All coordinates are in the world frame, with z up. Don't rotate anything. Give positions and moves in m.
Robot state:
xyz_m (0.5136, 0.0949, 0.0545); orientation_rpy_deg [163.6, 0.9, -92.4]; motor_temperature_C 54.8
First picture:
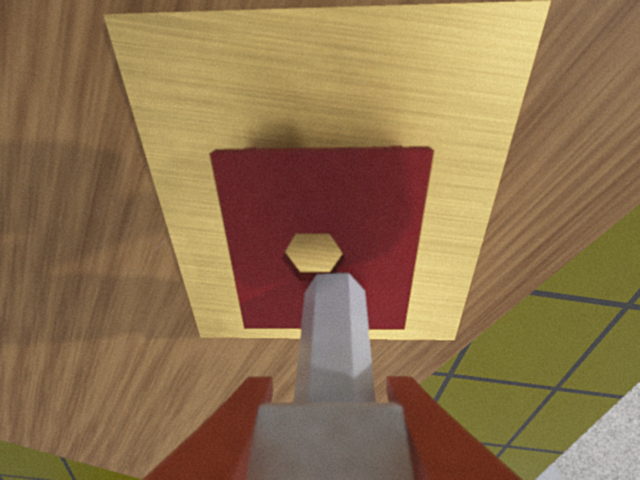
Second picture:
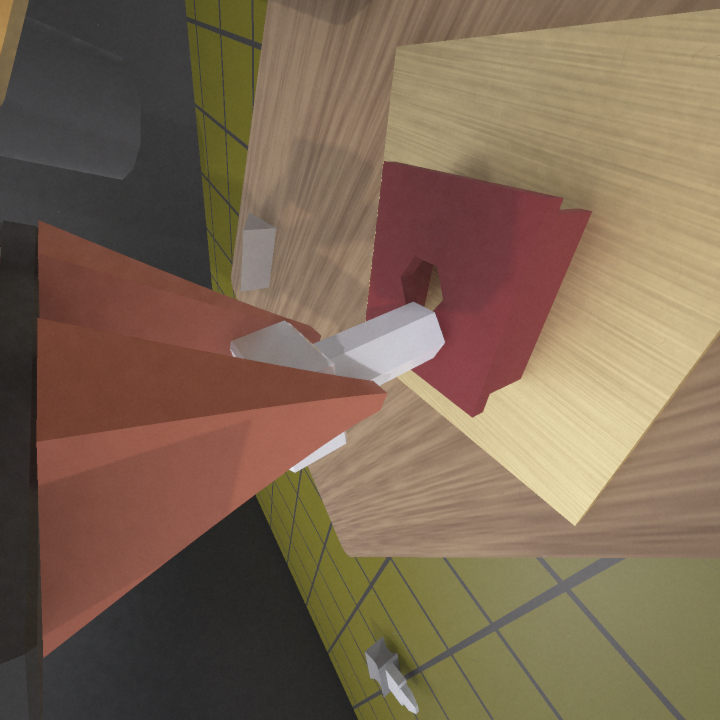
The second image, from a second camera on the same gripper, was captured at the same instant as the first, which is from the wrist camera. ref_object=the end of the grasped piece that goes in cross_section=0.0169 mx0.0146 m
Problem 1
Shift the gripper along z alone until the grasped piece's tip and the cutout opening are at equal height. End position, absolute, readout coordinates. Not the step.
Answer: (0.5136, 0.0949, 0.0529)
